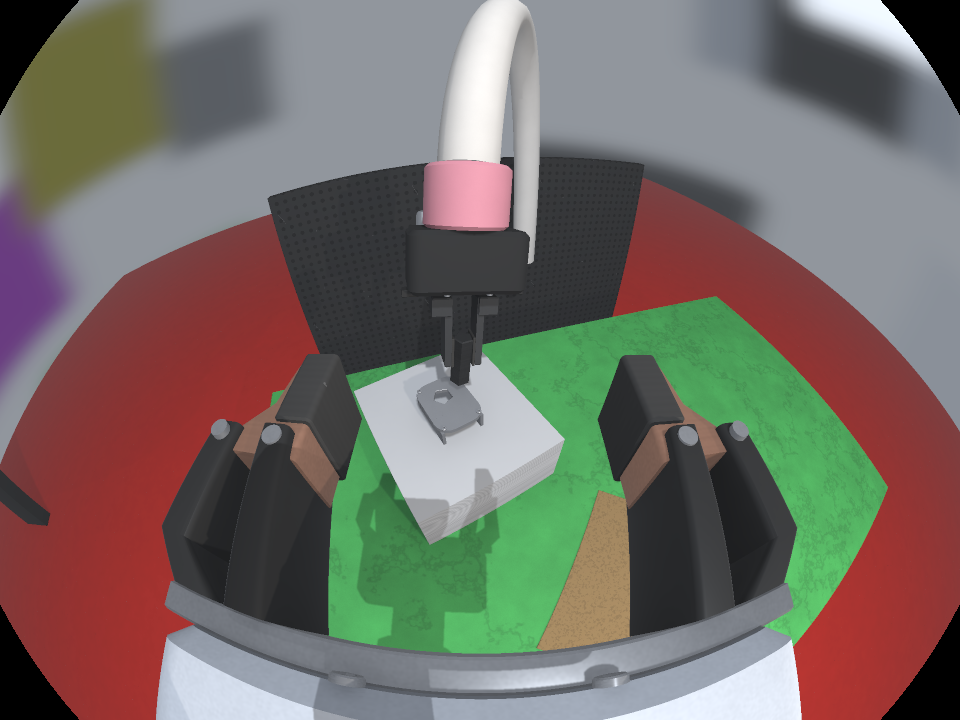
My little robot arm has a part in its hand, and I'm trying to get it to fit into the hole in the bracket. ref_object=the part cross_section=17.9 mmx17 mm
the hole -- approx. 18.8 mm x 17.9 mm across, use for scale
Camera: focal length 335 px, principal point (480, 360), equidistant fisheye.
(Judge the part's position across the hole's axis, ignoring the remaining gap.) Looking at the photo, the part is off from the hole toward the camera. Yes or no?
No
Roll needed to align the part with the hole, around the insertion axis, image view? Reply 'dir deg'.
ccw 18
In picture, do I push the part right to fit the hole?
No
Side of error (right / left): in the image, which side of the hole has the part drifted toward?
Right
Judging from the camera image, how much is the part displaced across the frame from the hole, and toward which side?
17.9 mm toward the right
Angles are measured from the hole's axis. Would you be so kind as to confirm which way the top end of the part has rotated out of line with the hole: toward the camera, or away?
Away
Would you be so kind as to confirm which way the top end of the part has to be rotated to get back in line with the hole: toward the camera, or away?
Toward
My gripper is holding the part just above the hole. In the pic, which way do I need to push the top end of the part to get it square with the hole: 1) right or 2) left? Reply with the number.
2
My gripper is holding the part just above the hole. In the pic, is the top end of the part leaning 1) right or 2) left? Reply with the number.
1
